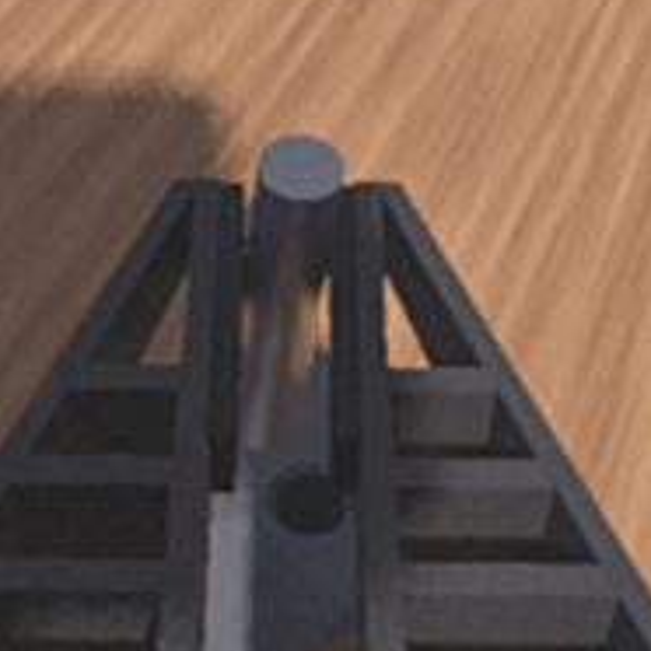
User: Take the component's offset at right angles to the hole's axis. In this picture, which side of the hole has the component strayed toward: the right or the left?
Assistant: It has strayed toward the left.

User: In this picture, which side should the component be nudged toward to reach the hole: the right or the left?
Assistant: It should be nudged toward the right.

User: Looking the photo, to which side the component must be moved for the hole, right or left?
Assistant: Right

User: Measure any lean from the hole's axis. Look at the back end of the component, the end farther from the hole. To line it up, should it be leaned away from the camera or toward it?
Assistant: Away

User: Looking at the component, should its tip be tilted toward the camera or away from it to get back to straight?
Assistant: toward

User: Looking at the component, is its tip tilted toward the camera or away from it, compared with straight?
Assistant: away

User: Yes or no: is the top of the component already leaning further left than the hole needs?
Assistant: no
